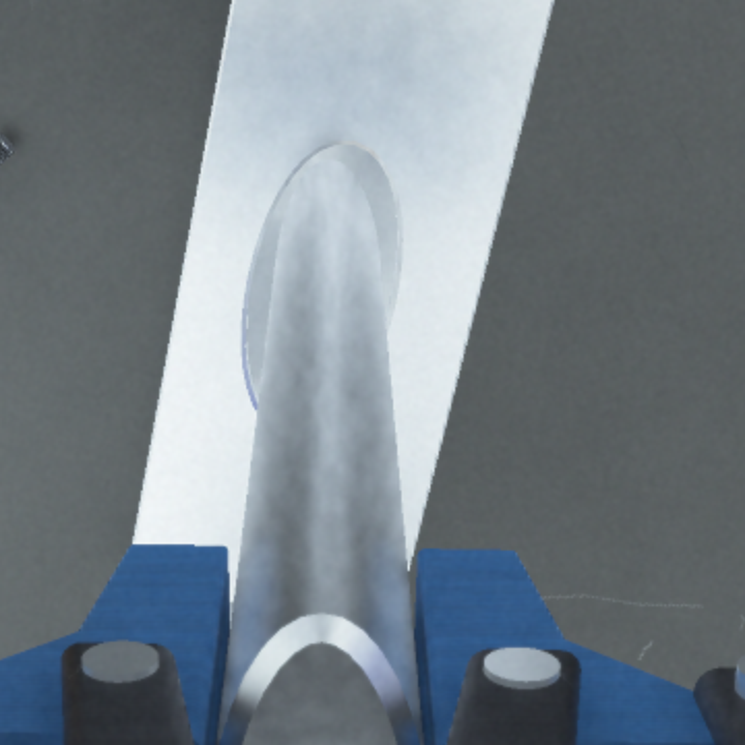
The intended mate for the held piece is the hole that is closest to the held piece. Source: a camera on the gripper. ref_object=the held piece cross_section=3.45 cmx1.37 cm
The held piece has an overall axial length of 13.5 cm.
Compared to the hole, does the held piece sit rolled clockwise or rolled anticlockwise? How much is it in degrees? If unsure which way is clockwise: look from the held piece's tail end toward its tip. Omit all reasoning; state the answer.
anticlockwise, 11.2°
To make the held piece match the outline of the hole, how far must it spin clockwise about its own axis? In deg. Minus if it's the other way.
11.2
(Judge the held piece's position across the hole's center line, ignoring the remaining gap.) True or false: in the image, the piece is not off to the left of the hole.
True
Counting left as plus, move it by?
0.9 mm
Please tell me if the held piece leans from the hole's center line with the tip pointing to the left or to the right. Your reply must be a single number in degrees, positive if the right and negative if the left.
0.0
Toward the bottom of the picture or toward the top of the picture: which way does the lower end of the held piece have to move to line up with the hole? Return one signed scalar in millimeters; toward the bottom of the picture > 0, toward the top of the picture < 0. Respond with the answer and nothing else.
1.9
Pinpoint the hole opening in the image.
[320, 295]
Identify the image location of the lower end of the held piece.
[327, 294]
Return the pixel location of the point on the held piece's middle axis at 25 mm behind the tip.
[326, 351]
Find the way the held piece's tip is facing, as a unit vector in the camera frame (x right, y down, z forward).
[0.00, -0.43, 0.90]
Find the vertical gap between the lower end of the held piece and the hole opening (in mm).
6.7 mm
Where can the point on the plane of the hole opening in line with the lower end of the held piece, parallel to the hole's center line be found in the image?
[327, 281]
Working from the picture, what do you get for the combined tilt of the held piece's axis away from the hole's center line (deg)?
0.0°
